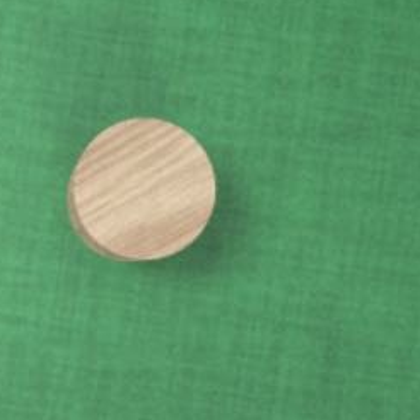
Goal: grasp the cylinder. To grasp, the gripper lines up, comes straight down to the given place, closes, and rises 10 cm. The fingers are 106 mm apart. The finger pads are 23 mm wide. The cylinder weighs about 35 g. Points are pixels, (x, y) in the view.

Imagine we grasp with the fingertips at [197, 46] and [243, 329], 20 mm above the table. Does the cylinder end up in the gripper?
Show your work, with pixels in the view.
Way in: clear.
The fingers overlap it by 9 mm from their tips.
They only catch its edge, so the first finger pushes it aside.
Answer: No.
